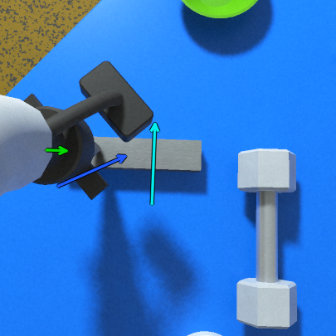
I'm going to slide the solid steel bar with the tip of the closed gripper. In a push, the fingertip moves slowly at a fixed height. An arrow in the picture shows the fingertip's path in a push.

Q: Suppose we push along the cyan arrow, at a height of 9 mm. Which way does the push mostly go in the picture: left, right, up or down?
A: up

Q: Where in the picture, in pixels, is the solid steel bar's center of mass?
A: [131, 154]

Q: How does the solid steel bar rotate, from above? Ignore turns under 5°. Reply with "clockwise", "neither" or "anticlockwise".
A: anticlockwise
